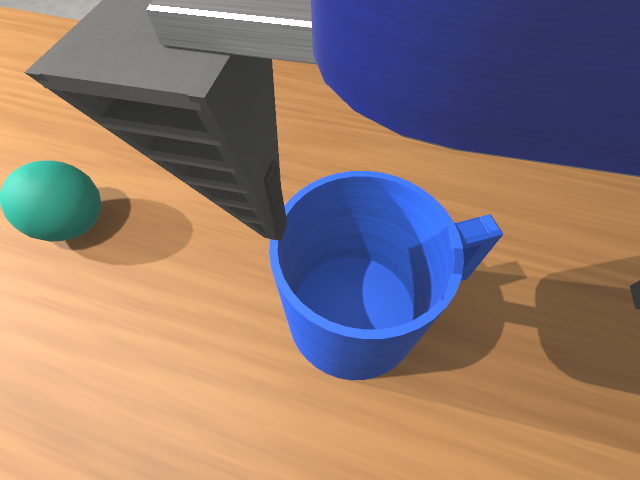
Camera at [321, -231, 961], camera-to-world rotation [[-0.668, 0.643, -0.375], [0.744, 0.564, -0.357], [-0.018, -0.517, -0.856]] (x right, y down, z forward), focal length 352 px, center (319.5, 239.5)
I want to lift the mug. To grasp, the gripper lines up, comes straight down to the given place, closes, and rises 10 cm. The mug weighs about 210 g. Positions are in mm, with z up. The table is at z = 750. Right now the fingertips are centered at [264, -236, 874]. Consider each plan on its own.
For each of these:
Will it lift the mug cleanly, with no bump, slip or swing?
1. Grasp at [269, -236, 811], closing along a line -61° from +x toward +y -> No.
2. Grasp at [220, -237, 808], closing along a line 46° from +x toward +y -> Yes.
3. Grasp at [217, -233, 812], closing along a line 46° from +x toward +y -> Yes.
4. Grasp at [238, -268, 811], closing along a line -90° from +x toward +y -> Yes.
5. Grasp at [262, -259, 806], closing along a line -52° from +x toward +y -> Yes.
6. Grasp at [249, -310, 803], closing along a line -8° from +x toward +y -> No.
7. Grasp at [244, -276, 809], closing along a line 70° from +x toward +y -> No.
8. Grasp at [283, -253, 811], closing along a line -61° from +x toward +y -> No.
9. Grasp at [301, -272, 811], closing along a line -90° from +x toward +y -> No.
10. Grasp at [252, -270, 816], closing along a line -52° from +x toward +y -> Yes.
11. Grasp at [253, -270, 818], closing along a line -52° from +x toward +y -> Yes.
